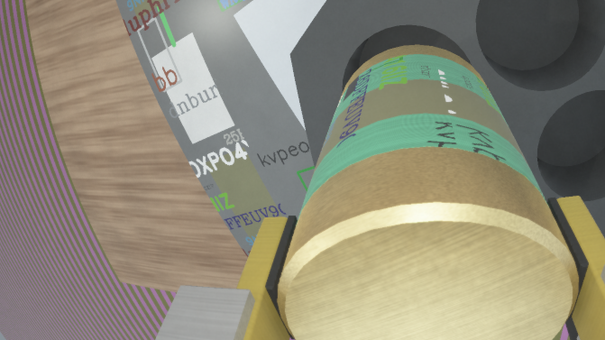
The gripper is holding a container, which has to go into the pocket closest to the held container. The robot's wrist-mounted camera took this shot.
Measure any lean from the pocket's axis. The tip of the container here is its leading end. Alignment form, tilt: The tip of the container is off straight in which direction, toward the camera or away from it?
The tip is off straight by 4° toward the camera.
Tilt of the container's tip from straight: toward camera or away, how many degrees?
Toward, 4°
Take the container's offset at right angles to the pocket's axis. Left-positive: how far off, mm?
-5.3 mm
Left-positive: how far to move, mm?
5.3 mm
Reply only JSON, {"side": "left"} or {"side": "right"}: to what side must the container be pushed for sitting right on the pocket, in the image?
{"side": "left"}
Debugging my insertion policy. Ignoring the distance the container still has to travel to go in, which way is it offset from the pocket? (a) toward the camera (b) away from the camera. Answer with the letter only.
b
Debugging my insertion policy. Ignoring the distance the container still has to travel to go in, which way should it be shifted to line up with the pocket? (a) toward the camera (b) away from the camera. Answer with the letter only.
a
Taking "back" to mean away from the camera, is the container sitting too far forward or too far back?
too far back
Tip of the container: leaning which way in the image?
Left
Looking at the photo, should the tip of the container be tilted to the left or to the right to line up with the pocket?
To the right.
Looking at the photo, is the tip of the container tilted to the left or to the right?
To the left.
